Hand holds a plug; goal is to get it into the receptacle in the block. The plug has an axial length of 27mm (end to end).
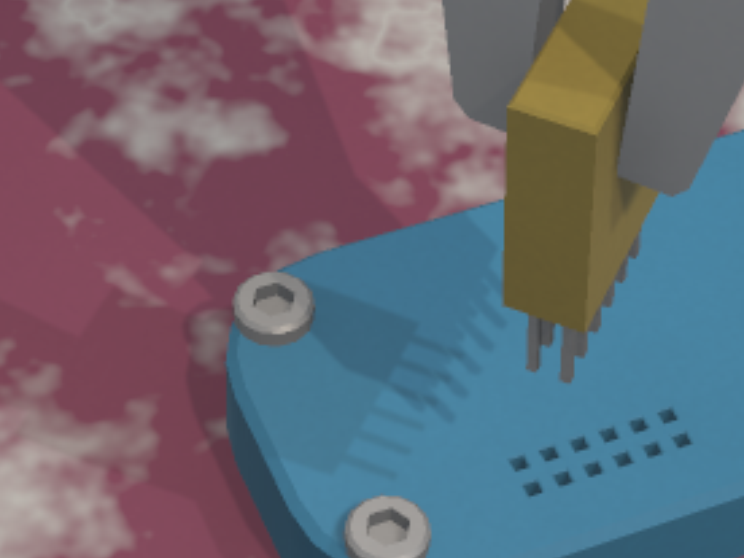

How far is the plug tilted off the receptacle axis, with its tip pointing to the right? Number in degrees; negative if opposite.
+3

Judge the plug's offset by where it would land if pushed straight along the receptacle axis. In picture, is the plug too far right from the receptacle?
No

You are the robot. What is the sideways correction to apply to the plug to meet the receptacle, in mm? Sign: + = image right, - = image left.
+2.8 mm

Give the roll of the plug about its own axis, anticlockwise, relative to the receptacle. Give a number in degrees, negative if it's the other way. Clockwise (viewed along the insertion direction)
+43

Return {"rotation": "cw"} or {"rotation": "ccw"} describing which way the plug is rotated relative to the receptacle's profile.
{"rotation": "ccw"}

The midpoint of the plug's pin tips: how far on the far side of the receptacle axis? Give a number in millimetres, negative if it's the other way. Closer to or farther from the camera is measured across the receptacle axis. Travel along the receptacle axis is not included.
-1.7

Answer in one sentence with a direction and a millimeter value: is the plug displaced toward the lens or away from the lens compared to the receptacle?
It is displaced 1.7 mm toward the lens.
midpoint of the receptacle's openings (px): (601, 450)
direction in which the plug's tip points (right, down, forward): [-0.03, 0.63, 0.78]
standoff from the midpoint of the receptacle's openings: 18.6 mm
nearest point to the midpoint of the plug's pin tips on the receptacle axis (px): (624, 296)
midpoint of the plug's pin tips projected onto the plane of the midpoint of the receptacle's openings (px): (562, 463)
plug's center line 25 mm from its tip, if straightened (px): (616, 64)
